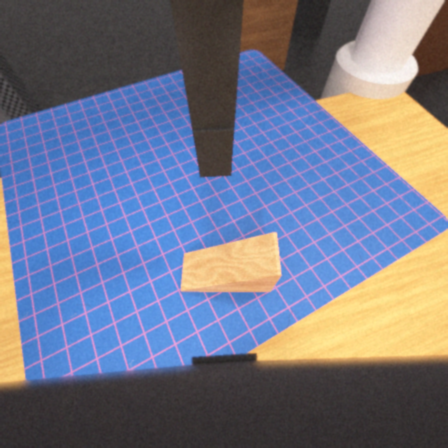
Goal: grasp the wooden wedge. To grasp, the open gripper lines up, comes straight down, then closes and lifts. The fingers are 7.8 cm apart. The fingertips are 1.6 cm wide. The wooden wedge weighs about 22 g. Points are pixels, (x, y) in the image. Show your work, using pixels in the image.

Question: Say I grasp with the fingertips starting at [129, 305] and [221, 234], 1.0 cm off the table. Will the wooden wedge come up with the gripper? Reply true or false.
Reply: Way in: clear.
The fingers overlap it by 0.7 cm from their tips.
They only catch its edge, so the first finger pushes it aside.
Answer: false
